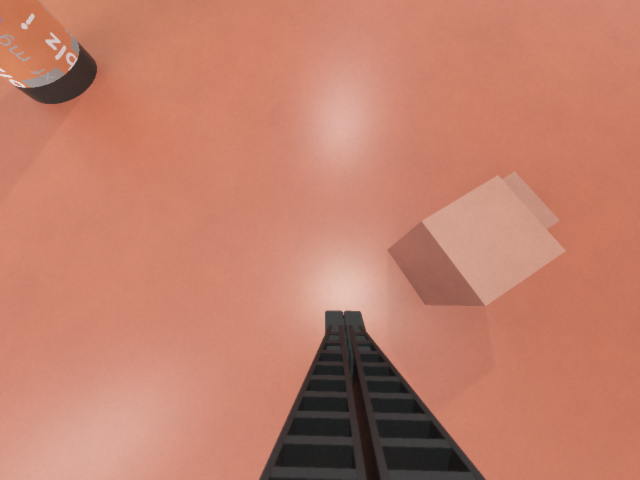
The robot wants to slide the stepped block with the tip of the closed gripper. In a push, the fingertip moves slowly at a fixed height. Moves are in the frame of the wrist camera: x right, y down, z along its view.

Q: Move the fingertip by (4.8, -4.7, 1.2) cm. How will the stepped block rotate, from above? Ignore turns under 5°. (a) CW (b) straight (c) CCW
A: a

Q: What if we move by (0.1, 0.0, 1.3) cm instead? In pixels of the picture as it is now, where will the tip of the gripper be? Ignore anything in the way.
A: (342, 313)

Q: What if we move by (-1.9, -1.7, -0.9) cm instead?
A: (306, 292)

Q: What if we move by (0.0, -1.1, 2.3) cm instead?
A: (339, 291)
